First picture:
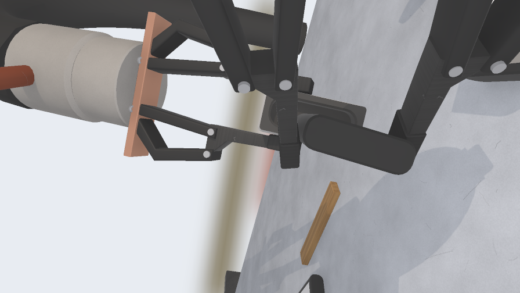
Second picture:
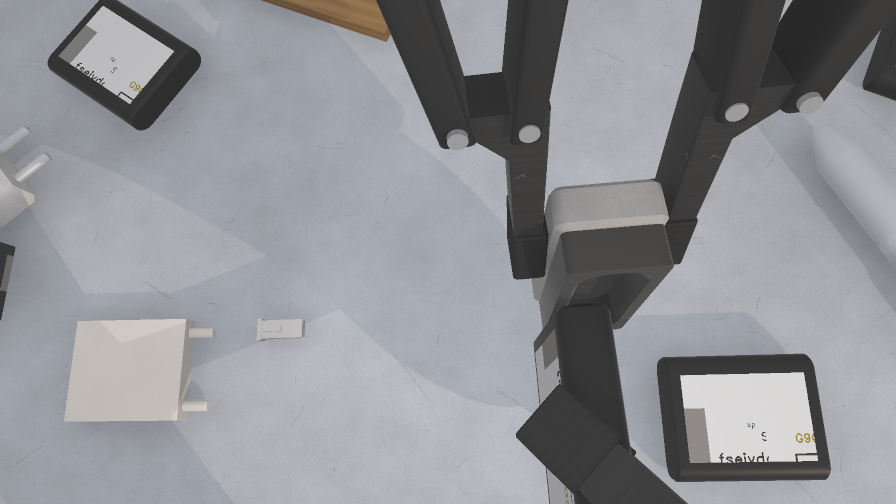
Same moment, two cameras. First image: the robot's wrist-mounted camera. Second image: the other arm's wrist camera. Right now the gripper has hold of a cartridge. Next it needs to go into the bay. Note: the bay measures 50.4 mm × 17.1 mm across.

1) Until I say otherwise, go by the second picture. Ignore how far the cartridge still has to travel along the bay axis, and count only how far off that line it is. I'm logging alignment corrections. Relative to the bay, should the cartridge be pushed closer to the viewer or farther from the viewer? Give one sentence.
It should be pushed closer to the viewer.

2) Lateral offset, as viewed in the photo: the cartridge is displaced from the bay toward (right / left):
Left

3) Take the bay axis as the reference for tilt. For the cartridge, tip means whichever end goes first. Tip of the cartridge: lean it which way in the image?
Left
